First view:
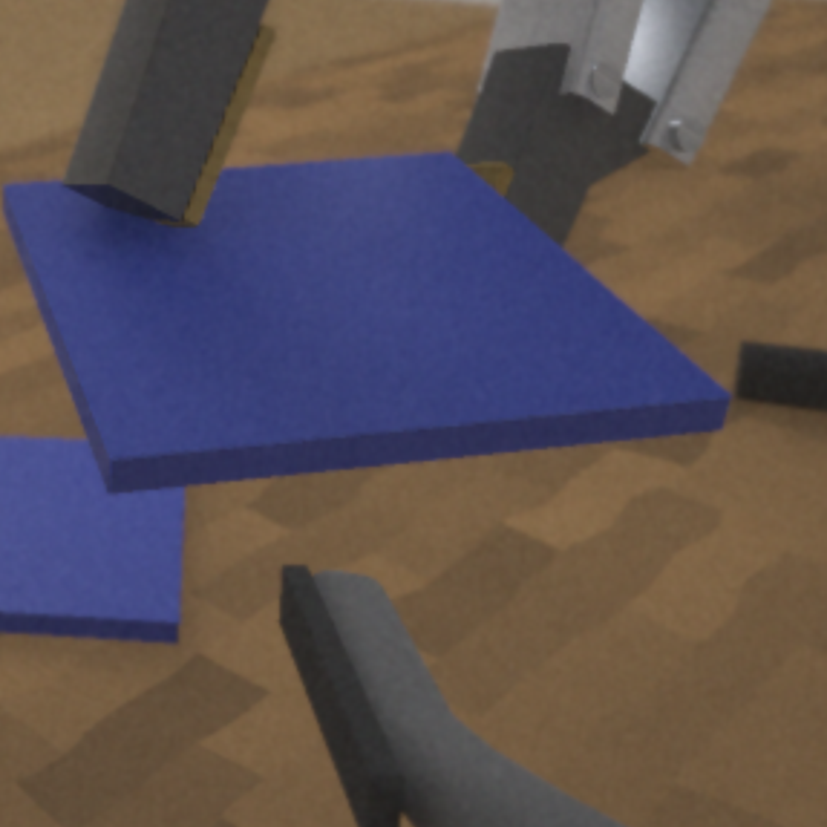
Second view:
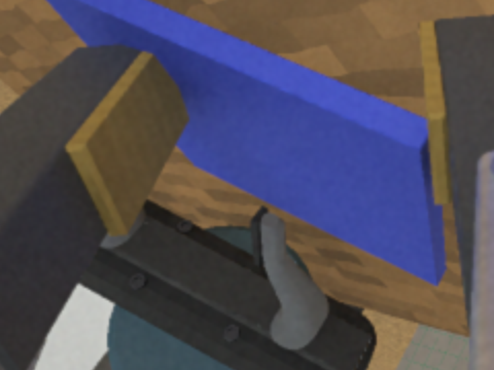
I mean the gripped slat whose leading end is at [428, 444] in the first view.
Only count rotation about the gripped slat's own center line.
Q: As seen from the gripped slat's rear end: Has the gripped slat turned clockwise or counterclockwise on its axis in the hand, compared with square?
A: clockwise
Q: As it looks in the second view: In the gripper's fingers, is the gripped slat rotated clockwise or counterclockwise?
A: clockwise
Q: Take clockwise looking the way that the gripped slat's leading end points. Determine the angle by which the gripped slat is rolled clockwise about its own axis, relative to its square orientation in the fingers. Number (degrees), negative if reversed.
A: 32
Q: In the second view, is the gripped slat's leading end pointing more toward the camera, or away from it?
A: away
